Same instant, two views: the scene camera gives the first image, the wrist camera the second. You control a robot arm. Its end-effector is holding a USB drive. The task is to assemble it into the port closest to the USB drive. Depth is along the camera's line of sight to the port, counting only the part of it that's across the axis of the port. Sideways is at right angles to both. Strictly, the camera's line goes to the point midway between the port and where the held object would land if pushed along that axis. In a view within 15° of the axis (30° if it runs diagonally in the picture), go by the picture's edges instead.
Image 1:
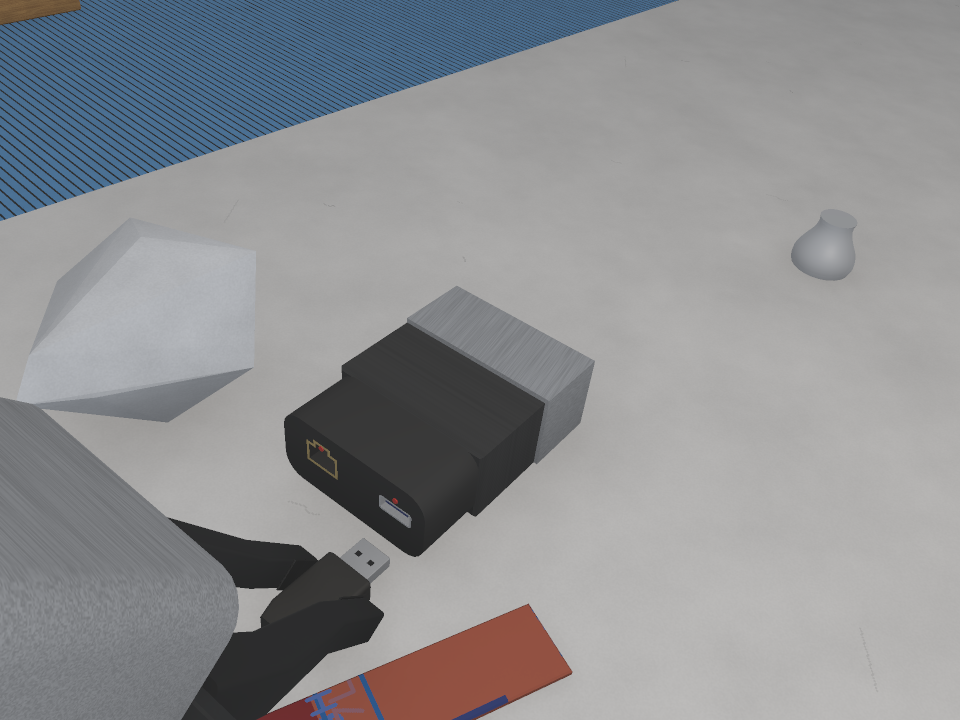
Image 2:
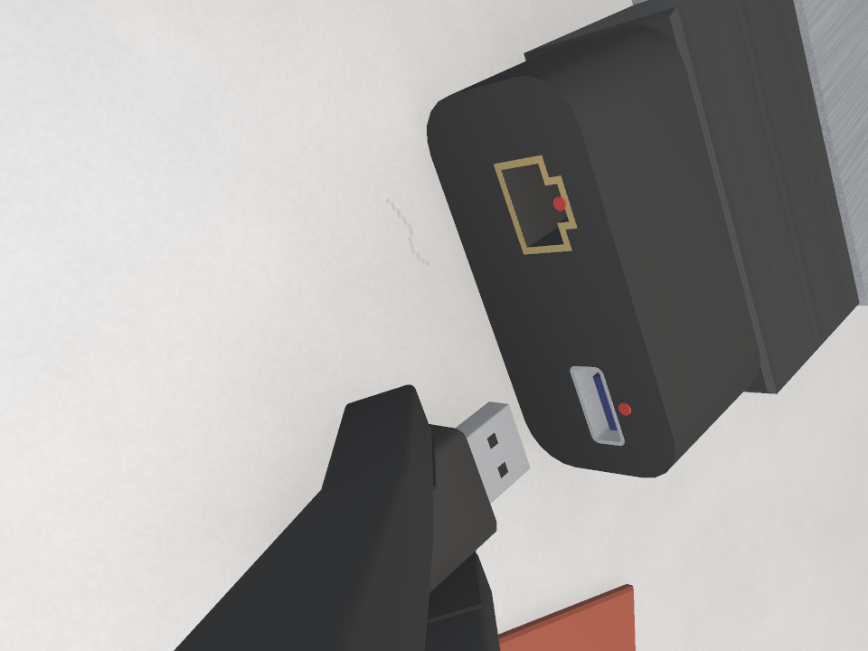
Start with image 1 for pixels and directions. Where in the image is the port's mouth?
[394, 511]

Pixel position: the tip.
[376, 551]

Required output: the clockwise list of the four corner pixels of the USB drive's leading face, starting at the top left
[363, 537], [390, 558], [390, 566], [363, 545]

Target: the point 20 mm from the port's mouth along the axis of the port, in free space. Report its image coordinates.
[350, 549]

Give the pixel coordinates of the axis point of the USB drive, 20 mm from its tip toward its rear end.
[332, 590]

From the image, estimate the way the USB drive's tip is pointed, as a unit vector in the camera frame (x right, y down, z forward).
[0.61, -0.47, 0.64]

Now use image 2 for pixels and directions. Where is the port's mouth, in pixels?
[597, 406]

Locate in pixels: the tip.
[510, 434]

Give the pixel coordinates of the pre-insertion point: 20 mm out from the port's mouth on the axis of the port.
[517, 476]

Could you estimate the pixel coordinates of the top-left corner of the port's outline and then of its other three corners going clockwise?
[572, 369], [598, 371], [621, 442], [595, 439]

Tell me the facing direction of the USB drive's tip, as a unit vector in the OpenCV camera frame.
[0.67, -0.45, 0.59]

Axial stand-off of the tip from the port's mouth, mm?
9 mm

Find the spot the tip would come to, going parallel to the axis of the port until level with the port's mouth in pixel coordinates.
[544, 405]

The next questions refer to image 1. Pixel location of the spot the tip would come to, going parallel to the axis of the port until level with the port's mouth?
[395, 534]

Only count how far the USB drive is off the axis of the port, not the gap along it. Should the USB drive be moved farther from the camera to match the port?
No

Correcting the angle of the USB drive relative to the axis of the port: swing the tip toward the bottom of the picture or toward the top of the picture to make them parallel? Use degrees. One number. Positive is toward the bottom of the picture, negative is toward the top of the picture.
0.0

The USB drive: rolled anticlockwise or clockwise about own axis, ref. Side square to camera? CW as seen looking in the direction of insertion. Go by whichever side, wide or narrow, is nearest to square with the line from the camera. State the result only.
anticlockwise
